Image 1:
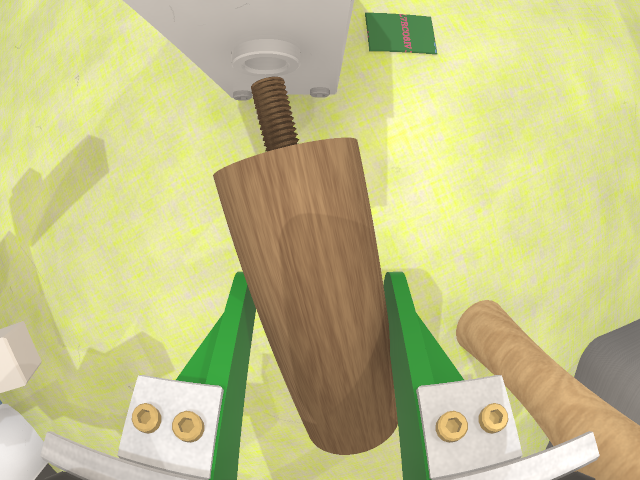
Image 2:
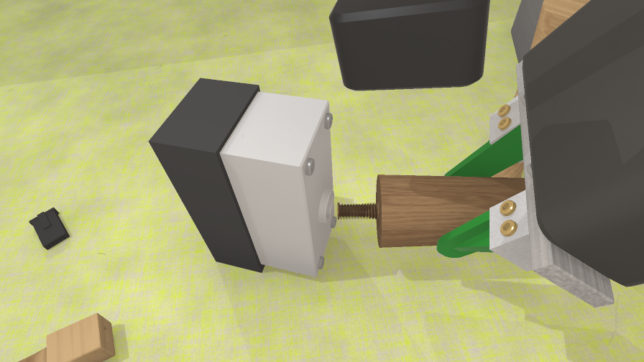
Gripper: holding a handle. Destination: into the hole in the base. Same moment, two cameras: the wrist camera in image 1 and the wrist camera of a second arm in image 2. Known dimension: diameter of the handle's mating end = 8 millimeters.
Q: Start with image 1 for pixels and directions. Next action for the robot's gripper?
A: Tilt the handle's tail end 13° left and 3° away from the camera, pivoting on its tip. Move the handle 2 mm towards the camera. Then guide it straight in.
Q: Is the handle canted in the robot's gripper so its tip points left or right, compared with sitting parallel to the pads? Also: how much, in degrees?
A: Left, 14°
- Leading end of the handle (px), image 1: (267, 83)
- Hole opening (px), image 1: (265, 66)
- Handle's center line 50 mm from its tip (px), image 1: (319, 295)
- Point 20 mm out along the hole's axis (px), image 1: (264, 153)
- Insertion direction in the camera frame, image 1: [0.00, -0.98, -0.18]
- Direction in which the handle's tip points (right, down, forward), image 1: [-0.24, -0.96, -0.16]
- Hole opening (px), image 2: (330, 206)
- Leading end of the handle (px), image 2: (337, 211)
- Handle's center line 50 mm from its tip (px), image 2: (453, 210)
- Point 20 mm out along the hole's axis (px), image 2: (374, 215)
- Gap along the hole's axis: 3 mm
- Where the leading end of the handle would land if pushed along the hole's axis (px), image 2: (330, 209)
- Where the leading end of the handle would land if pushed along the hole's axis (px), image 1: (267, 69)
